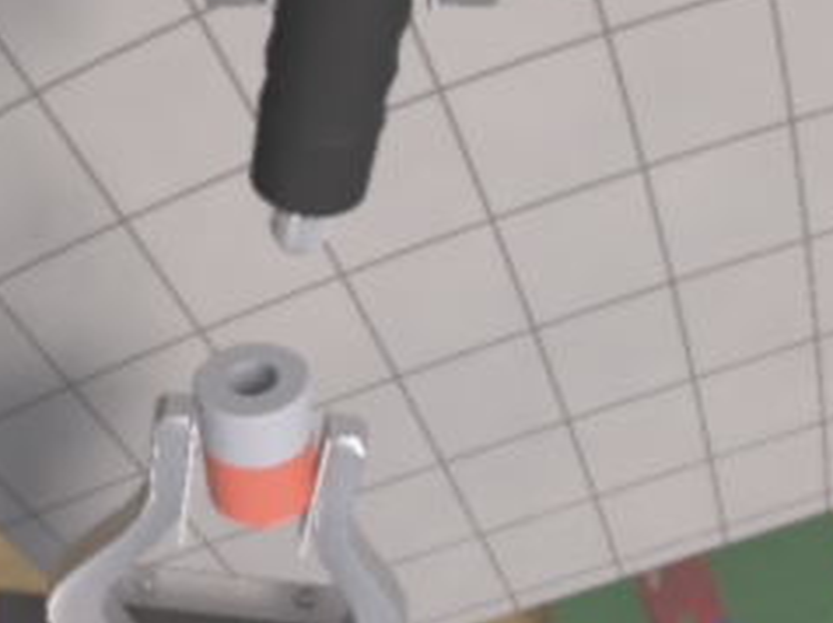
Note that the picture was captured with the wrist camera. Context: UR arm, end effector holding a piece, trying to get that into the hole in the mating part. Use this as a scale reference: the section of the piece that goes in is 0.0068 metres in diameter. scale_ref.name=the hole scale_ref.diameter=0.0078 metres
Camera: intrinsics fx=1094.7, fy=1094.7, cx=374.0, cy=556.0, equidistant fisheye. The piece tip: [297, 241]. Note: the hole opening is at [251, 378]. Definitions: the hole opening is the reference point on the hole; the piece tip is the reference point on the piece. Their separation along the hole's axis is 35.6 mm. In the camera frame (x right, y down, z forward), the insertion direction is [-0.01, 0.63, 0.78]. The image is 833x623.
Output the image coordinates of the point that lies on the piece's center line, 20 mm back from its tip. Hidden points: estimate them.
[324, 97]

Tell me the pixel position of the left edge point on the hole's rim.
[225, 380]

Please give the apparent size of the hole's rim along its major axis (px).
53

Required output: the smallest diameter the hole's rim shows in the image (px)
35

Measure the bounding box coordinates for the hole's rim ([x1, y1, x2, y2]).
[225, 361, 277, 395]

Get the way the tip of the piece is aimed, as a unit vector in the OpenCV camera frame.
[-0.18, 0.54, 0.82]

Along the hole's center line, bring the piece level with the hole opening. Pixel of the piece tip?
[306, 458]

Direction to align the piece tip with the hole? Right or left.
Left

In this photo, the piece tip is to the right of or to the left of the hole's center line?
Right

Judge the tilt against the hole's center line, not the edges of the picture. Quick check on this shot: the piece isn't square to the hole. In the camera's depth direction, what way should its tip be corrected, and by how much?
Toward the camera, 7°

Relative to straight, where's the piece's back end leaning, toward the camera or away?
It's leaning toward the camera.

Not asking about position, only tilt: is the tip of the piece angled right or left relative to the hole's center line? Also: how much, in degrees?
9 degrees left

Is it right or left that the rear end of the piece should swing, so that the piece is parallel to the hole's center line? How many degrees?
9 degrees left

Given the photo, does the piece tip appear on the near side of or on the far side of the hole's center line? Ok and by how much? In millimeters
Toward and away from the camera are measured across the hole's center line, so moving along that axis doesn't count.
17.4 mm to the near side

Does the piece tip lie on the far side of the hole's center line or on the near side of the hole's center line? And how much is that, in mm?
17.4 mm to the near side
